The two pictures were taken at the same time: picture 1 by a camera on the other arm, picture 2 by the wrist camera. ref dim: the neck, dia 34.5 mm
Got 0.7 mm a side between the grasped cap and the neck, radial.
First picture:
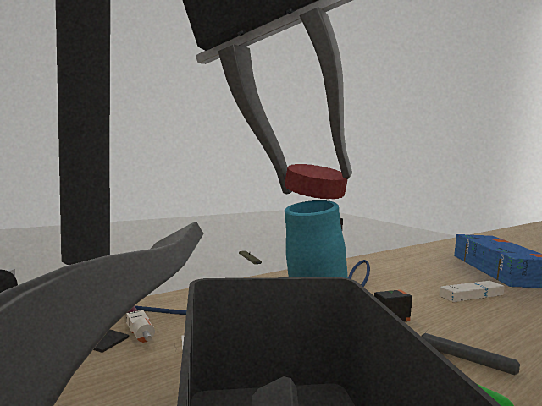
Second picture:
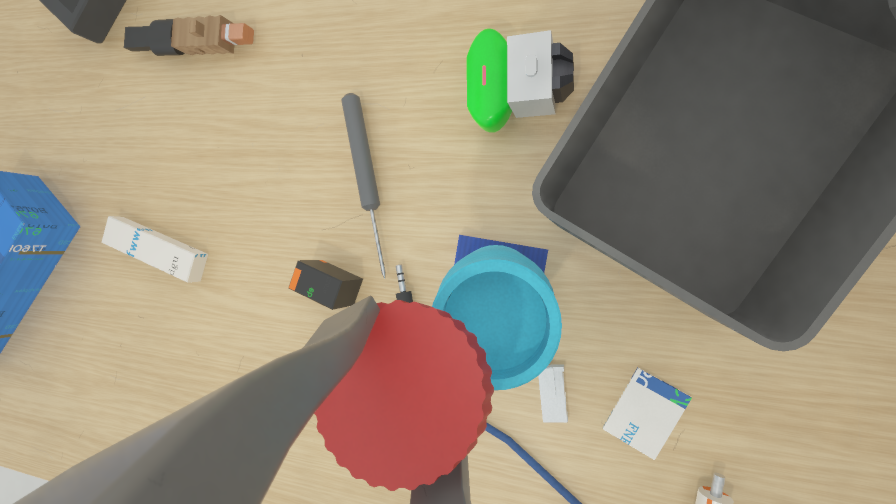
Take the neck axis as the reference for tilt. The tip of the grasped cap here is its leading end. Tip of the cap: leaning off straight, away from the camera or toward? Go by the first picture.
Away
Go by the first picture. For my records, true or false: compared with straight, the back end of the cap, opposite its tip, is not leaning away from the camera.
True
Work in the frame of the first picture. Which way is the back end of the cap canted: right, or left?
It's canted right.
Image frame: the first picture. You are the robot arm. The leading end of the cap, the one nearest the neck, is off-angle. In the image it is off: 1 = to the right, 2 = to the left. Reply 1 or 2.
2
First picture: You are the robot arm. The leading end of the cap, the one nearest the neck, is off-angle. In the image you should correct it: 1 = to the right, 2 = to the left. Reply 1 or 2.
1
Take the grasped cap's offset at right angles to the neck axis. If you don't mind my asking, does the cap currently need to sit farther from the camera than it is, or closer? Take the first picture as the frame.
closer
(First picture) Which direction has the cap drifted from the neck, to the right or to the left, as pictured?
It has drifted to the right.
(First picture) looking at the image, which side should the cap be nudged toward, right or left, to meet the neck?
left
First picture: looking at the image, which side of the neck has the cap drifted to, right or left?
right
